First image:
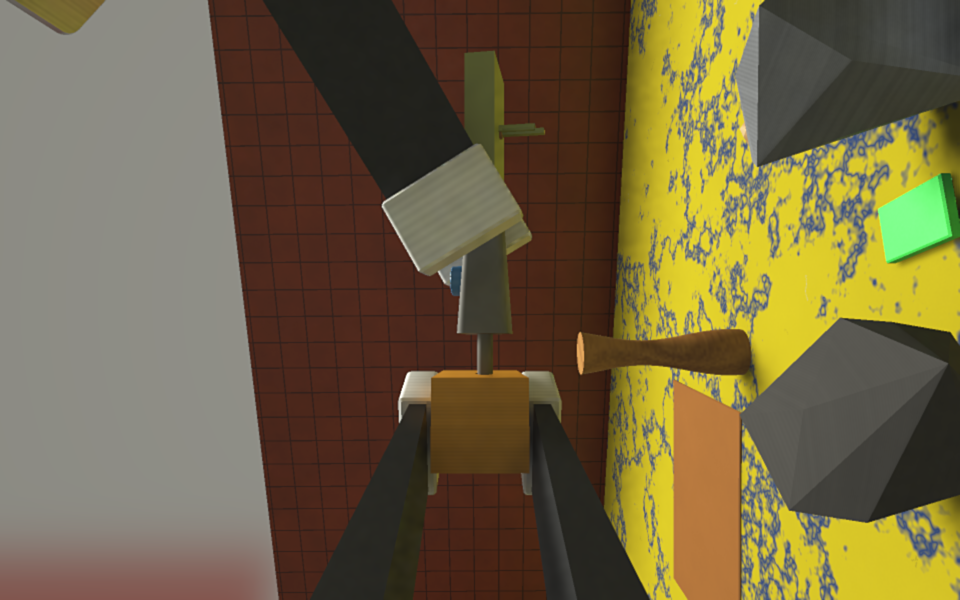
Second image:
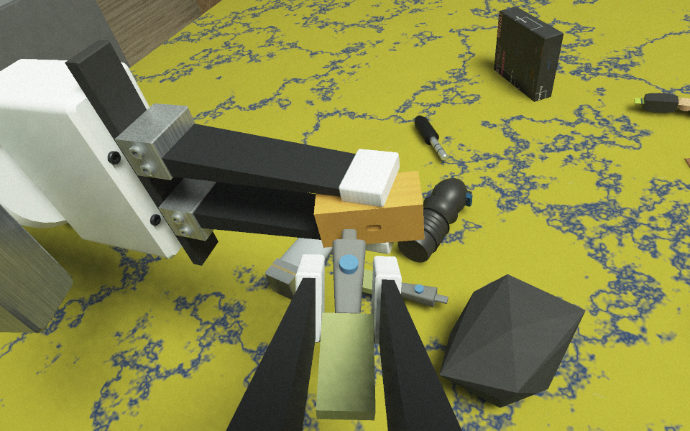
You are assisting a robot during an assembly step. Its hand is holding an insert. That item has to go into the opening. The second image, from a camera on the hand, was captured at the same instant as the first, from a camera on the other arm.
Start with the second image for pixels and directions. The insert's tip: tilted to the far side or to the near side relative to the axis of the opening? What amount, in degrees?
0°
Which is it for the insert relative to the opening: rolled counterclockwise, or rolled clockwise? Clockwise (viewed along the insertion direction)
clockwise
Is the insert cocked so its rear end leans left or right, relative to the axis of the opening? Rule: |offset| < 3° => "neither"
neither
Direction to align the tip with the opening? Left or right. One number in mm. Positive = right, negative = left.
7.9
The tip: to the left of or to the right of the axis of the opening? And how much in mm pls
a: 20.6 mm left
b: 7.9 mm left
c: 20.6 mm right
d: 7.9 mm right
b
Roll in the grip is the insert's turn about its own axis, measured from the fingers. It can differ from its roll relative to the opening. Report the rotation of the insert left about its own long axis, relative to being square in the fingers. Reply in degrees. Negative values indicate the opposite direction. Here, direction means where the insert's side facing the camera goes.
0
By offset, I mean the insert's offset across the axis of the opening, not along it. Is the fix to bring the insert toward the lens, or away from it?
Toward the lens, 1.6 mm.
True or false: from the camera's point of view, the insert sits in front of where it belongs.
False
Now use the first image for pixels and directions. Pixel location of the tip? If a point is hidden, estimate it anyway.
(485, 374)
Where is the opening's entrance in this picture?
(482, 373)
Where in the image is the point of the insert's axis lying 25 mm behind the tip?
(485, 241)
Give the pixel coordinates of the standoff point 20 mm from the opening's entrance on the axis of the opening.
(482, 273)
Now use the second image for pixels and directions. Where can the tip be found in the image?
(349, 231)
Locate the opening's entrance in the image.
(373, 227)
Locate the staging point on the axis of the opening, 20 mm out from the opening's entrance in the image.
(375, 277)
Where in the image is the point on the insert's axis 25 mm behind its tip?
(348, 295)
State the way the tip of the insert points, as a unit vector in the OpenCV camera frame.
[0.02, -0.72, 0.70]
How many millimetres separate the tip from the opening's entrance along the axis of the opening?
0.2 mm
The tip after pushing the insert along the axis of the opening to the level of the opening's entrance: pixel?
(349, 231)
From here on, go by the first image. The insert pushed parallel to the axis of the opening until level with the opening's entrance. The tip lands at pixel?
(485, 375)
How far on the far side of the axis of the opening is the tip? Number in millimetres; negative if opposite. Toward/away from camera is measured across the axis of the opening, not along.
-8.0
